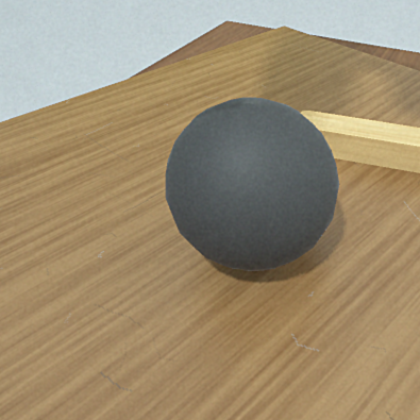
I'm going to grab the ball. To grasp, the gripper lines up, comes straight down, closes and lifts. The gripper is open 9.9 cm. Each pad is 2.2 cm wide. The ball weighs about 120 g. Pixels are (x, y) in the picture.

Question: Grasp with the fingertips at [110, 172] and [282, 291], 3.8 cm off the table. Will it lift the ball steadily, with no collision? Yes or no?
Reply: No
